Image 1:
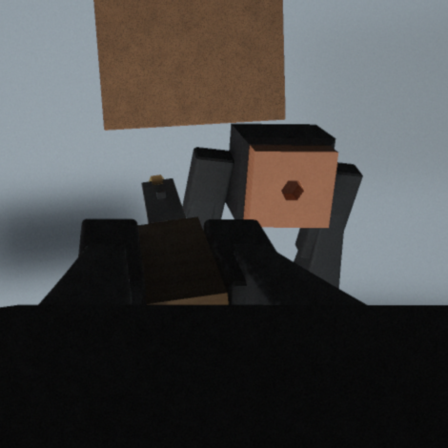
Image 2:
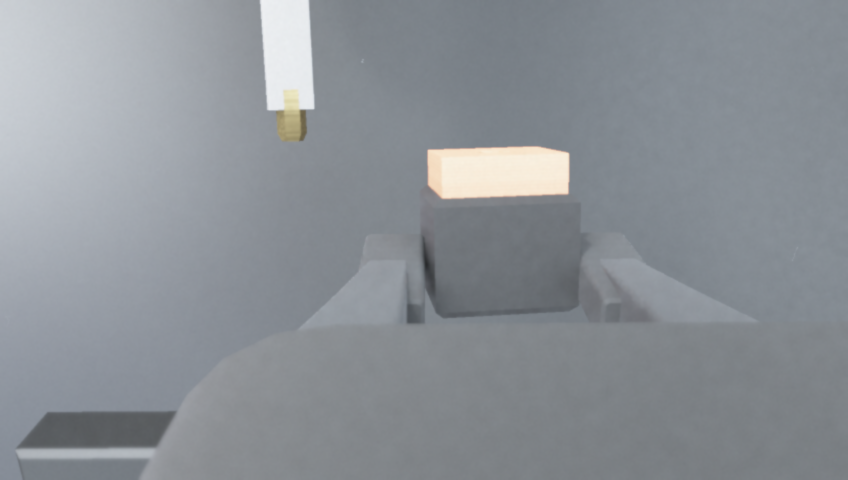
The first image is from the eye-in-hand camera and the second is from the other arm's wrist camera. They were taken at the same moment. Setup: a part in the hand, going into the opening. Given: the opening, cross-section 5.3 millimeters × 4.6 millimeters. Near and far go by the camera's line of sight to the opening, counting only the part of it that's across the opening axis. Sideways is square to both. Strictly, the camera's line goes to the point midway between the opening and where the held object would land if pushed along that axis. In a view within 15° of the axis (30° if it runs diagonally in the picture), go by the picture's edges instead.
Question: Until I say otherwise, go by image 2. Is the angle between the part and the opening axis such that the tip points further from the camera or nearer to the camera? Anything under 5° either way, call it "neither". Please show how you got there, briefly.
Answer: If it were straight, the part would be seen about 88° from end-on
It's seen about 88° from end-on
Its rear end leans 88 - 88 = 0°
So: neither
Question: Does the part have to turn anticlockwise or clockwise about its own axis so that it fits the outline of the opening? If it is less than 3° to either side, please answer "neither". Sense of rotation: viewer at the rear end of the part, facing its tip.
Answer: Clockwise
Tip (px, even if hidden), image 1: (156, 182)
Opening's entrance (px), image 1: (292, 190)
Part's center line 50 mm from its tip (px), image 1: (180, 279)
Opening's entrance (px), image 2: (493, 151)
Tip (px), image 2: (292, 141)
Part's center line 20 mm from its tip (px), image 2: (284, 7)
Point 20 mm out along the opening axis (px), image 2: (492, 19)
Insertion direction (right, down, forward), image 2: [0.03, 0.98, 0.19]
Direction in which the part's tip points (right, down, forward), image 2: [0.03, 0.98, 0.19]
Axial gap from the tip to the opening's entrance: 2.5 mm
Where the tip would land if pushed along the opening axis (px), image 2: (293, 157)
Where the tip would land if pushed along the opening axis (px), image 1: (155, 178)
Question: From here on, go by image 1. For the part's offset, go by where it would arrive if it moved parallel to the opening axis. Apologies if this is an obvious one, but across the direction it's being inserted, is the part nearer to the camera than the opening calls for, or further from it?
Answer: nearer
